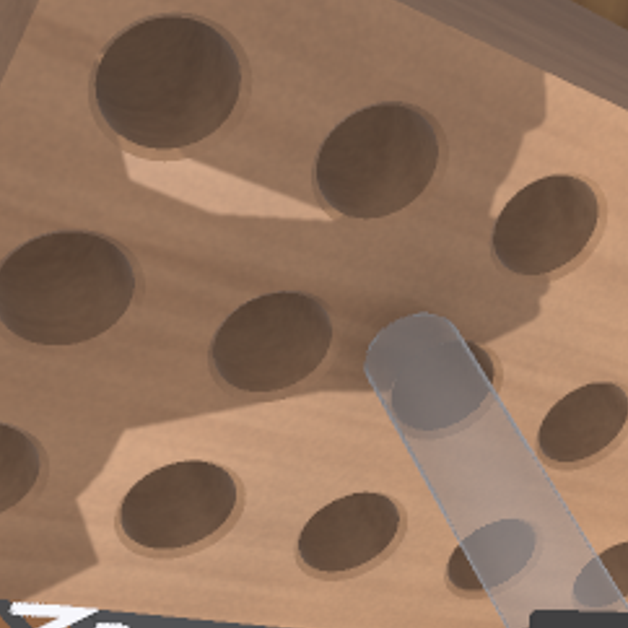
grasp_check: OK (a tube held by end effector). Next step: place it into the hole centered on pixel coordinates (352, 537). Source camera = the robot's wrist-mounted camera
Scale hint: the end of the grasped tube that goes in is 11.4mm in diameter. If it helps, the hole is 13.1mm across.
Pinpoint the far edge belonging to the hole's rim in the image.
[370, 565]

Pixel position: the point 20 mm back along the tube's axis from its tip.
[483, 474]

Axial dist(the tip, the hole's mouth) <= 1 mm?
Yes

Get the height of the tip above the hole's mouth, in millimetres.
1

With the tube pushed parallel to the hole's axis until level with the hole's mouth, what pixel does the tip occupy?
[406, 344]

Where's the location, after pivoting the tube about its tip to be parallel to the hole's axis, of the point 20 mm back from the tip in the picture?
[482, 460]

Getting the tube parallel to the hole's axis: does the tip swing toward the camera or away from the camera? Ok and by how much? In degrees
6° away

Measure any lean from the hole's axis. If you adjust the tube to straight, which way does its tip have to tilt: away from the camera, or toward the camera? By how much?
Away from the camera, 6 degrees

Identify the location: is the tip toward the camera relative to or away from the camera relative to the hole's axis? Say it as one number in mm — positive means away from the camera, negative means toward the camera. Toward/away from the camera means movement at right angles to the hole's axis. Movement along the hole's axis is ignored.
-24

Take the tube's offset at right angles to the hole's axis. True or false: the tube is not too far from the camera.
True

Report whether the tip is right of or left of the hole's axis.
Right
